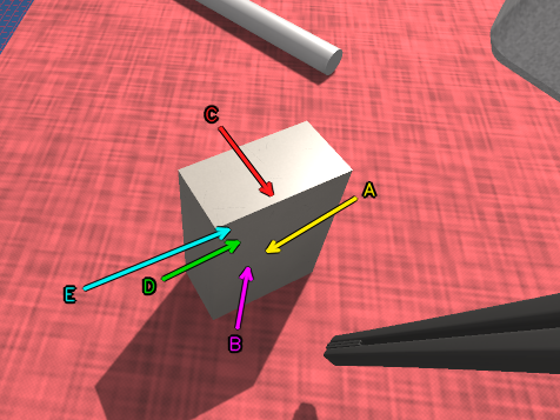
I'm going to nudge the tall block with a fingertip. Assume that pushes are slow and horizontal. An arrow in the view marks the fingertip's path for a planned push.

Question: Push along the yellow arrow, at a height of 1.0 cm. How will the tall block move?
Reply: It slides along with almost no turn.
